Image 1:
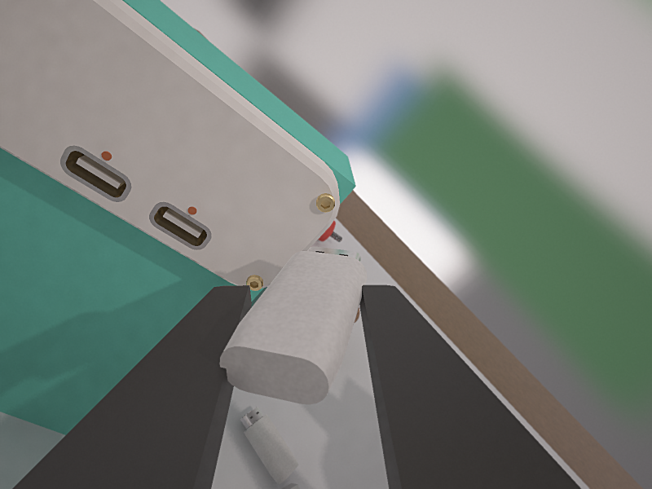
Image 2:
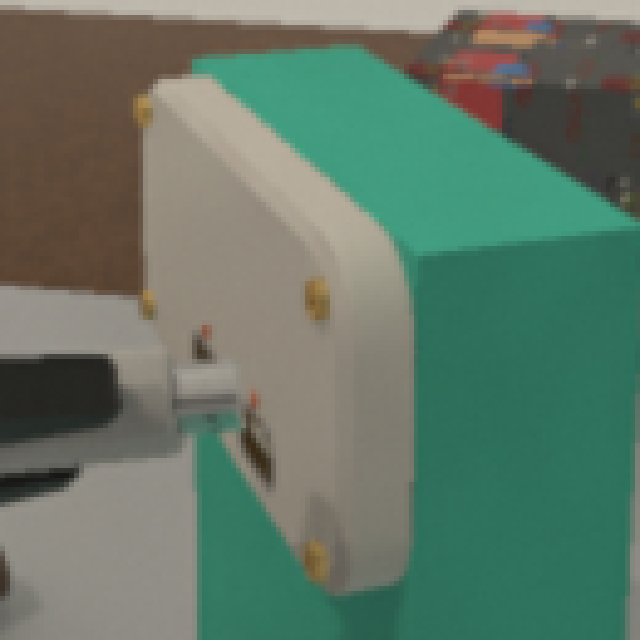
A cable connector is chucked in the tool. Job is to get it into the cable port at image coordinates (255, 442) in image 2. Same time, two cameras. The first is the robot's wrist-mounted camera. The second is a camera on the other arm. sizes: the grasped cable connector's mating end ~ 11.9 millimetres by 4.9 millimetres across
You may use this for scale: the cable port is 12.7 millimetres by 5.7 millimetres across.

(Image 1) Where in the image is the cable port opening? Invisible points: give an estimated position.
[180, 226]
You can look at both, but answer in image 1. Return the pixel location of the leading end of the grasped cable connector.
[334, 258]
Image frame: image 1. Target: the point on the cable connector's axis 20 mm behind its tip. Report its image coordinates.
[308, 306]
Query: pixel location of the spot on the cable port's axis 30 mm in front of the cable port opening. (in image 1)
[125, 306]
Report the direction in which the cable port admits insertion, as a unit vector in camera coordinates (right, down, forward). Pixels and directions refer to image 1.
[-0.03, -0.50, 0.87]
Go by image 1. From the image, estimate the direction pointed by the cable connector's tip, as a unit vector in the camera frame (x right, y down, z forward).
[0.24, -0.38, 0.89]
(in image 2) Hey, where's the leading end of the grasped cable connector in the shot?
[241, 395]
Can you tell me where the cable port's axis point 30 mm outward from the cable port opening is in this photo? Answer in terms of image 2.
[1, 484]
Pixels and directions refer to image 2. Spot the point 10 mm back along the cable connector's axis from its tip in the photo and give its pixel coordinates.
[138, 405]
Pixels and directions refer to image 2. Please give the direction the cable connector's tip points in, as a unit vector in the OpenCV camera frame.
[0.99, -0.09, 0.06]
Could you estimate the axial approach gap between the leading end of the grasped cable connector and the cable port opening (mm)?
11
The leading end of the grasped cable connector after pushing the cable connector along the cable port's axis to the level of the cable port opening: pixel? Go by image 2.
[345, 379]
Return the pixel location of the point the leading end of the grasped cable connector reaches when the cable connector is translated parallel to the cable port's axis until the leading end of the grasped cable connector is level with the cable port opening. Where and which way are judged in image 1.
[332, 235]
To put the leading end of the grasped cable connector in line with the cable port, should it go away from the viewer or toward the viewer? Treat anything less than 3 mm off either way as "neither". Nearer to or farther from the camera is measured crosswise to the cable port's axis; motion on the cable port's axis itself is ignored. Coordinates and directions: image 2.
away
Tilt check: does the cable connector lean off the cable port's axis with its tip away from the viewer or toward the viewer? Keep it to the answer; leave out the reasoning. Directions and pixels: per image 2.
toward
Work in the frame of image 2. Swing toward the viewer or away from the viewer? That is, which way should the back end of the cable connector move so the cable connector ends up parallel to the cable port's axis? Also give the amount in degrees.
17° toward
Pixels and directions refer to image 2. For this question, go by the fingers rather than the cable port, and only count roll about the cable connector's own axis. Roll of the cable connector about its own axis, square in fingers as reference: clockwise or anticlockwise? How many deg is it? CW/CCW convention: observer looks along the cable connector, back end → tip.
1° clockwise
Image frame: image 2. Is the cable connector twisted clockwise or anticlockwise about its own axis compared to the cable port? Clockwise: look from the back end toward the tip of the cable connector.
anticlockwise
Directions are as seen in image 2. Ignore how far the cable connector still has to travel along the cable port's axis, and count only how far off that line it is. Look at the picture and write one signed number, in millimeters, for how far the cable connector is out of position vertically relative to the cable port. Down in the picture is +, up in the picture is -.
-5 mm
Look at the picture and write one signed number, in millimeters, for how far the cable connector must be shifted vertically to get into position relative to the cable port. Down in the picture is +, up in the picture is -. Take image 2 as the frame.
+5 mm
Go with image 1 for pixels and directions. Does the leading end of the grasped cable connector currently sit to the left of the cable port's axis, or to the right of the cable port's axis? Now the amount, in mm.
36 mm right
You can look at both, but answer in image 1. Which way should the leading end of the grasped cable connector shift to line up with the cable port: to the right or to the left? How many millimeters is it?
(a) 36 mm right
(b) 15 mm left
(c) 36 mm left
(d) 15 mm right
c
